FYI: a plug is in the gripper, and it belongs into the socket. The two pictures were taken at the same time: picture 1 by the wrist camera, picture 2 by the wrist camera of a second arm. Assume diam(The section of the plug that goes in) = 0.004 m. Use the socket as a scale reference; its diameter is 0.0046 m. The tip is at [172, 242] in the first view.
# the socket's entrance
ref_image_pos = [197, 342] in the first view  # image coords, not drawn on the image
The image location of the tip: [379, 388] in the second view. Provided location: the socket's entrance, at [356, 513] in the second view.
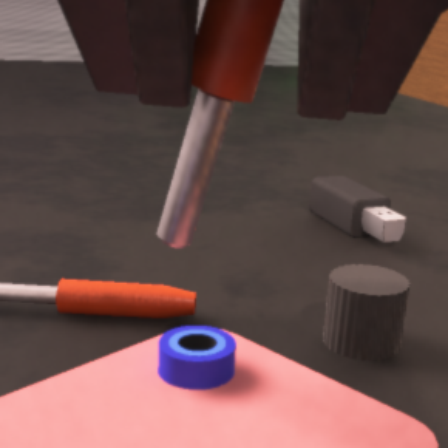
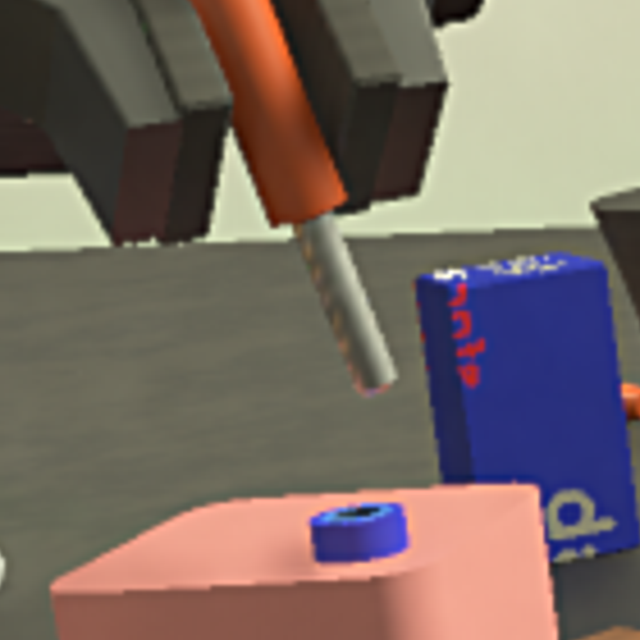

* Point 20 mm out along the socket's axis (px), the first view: [203, 177]
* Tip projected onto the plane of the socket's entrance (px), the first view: [171, 333]

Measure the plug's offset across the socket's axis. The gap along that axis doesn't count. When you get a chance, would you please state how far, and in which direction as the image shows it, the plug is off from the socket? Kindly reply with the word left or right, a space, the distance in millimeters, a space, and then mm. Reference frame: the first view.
left 3.1 mm
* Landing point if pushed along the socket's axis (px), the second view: [396, 509]
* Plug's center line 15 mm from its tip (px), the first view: [210, 117]
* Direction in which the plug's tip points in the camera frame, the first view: [-0.33, 0.88, 0.33]

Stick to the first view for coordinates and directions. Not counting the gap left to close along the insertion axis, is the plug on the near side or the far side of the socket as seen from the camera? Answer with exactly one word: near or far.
far

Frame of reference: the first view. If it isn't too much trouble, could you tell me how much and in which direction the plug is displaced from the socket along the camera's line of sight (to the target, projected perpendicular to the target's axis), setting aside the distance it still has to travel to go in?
2.2 mm away from the camera
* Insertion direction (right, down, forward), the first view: [-0.09, 0.92, 0.37]
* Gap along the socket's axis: 11.6 mm
